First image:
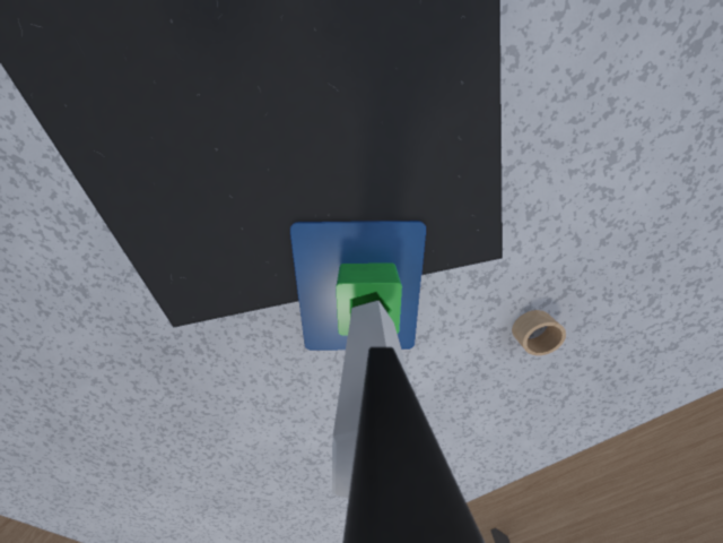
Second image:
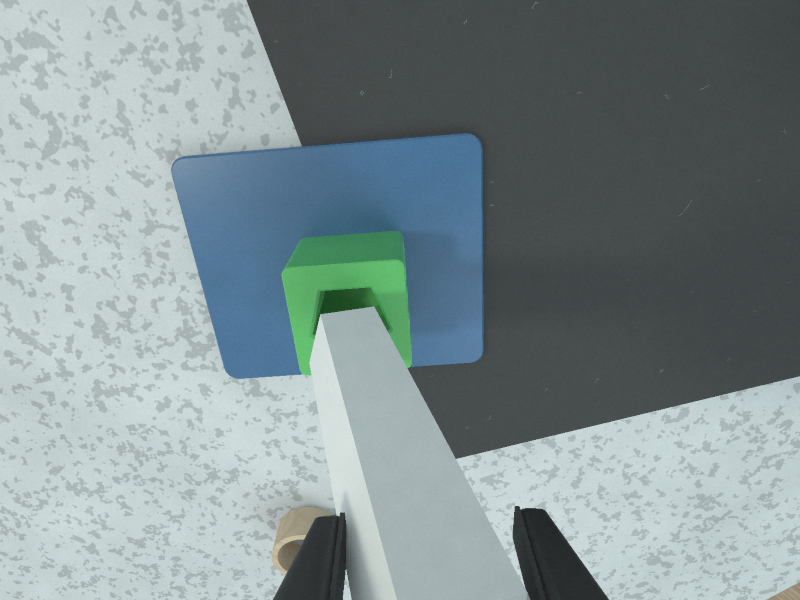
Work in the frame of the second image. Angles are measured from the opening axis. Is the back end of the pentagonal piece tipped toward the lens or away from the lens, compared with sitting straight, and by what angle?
Toward the lens, 5°
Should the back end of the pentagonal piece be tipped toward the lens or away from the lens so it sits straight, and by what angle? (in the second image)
Away from the lens, 5°
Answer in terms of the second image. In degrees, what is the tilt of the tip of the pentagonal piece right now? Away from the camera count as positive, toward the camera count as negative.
+5°
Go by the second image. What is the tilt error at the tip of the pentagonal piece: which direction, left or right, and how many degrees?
Left, 14°
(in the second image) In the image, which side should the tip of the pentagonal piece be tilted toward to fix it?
Right
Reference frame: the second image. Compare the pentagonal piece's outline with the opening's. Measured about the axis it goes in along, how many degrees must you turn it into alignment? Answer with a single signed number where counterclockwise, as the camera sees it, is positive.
+2 degrees
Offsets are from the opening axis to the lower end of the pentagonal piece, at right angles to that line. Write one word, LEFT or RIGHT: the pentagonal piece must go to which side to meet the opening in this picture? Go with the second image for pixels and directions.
LEFT
